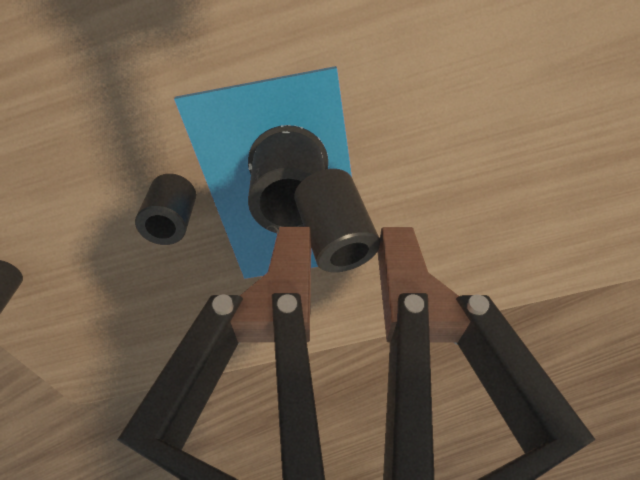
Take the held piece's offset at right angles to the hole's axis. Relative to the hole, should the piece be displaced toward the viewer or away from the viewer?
Away from the viewer

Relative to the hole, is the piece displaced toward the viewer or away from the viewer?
Toward the viewer

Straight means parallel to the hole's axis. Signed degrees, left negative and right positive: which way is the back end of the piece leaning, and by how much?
+13.0°

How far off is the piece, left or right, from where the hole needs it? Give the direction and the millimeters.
12.0 mm right

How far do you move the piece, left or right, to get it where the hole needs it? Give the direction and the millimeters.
12.0 mm left

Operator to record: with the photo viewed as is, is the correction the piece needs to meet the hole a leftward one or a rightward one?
Leftward

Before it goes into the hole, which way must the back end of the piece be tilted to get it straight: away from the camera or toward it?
The back end must be tilted 17.3° toward the camera.

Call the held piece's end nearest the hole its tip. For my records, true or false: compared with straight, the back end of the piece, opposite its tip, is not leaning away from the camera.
False
